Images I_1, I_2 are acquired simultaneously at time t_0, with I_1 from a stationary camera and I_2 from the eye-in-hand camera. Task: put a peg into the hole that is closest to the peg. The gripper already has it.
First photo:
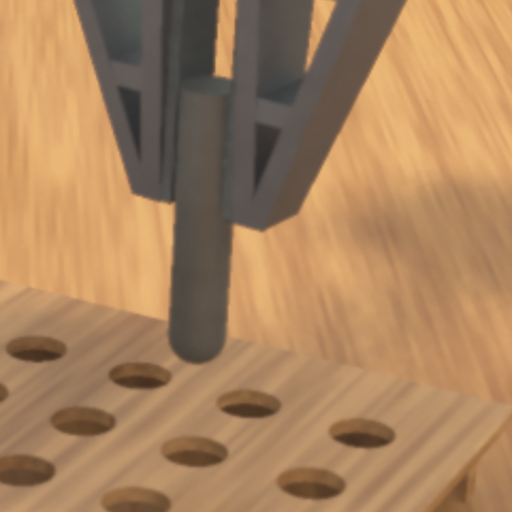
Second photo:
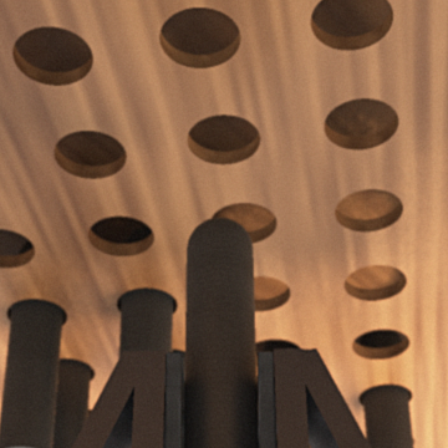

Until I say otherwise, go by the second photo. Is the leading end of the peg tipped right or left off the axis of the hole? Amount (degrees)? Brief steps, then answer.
Leading end at [219, 224]
20 mm back along its center line: [220, 392]
If it were straight, that would be at [220, 392]
The difference has a component of 0.1 px right
At about 10.63 px/mm, that's 0.1 / 10.63 = 0.0 mm
Its back end leans asin(0.0 / 20) = 0° that way
Final answer: 0°

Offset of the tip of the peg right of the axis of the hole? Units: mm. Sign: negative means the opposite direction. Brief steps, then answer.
Leading end at [219, 224], hole at [223, 140]
Gap along the axis ≈ 11.6 mm
Pushed straight in, it lands at [219, 140]
Its miss has a component of 4.6 px left
Scale that way ≈ 9.2 px/mm
Offset = 4.6 / 9.2 = 0.5 mm
Final answer: -0.5
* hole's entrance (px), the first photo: [194, 451]
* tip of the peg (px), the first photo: [195, 361]
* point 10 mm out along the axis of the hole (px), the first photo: [198, 374]
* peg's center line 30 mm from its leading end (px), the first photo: [209, 115]
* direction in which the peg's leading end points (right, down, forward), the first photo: [-0.02, 0.90, 0.44]
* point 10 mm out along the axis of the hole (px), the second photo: [224, 212]
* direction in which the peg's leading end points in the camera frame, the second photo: [-0.01, -0.83, 0.55]
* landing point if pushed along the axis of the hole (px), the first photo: [190, 450]

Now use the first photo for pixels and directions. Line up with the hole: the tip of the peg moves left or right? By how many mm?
right, 0.4 mm

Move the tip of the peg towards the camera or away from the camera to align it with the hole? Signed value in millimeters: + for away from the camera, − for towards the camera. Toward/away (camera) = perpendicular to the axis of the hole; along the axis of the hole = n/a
-0.2
